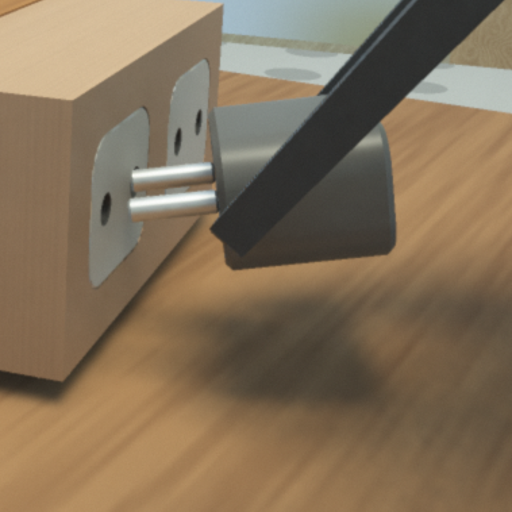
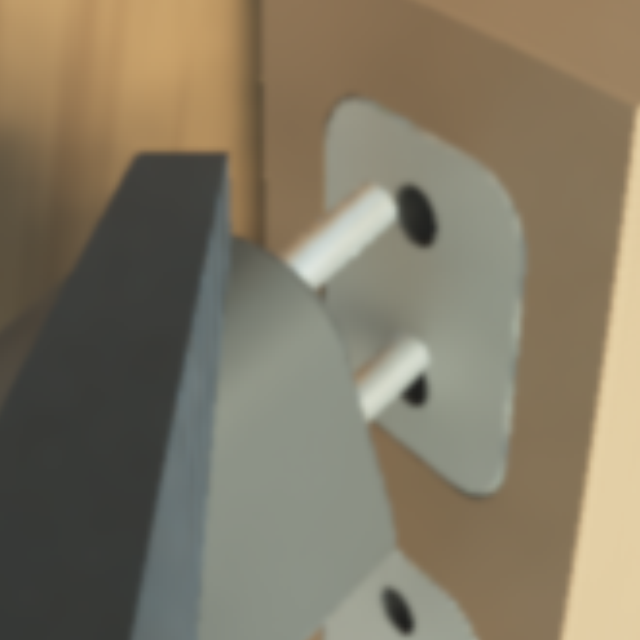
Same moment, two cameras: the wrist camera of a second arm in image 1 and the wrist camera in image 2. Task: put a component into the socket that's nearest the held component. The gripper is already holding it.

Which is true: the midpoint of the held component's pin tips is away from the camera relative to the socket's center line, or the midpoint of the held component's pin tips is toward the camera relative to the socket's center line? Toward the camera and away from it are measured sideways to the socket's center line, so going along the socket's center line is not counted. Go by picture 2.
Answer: toward

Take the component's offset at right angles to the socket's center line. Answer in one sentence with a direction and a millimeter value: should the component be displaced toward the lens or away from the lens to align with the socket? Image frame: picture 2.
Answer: It should be displaced 4.4 mm away from the lens.

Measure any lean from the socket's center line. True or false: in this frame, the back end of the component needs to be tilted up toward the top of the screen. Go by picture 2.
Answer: True

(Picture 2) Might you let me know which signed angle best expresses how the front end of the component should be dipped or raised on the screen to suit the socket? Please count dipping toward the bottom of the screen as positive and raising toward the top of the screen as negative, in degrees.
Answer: +18.1°

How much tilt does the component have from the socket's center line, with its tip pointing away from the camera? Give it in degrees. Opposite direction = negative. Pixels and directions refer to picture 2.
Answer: -2.4

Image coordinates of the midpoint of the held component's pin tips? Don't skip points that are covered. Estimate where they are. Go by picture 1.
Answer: [130, 195]

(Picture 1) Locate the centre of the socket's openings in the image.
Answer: [121, 195]

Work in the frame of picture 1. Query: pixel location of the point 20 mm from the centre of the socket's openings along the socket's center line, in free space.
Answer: [221, 208]

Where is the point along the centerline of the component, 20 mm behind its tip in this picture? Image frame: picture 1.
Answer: [235, 184]

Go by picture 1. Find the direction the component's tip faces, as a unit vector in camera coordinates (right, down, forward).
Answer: [-0.99, 0.11, 0.08]

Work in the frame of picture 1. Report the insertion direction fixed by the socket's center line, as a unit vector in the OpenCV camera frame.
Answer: [-0.95, -0.12, 0.30]

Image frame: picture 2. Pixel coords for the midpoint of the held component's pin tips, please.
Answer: [399, 276]

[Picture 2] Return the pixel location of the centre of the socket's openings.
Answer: [412, 300]

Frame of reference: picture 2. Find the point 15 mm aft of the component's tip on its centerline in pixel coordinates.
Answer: [290, 374]

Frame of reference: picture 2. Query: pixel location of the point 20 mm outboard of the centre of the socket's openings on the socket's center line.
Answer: [242, 368]

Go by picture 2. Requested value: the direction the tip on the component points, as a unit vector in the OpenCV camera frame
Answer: [0.67, -0.65, 0.36]

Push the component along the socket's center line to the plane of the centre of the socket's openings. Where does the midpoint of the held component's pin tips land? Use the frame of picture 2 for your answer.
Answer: [425, 266]

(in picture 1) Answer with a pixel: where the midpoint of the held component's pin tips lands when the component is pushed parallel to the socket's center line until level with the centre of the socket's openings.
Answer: [113, 193]
